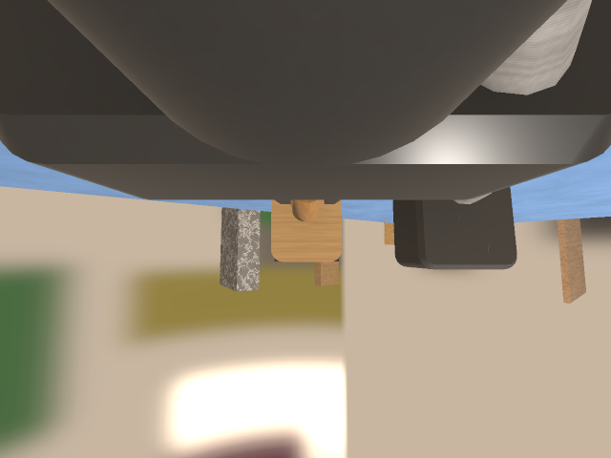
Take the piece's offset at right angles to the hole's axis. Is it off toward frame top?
No
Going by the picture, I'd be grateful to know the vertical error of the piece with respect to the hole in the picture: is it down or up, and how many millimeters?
Down, 1.9 mm
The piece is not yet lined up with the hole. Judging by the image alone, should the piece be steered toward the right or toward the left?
Toward the left
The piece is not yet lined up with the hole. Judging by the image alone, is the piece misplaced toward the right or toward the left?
Toward the right
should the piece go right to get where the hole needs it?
no
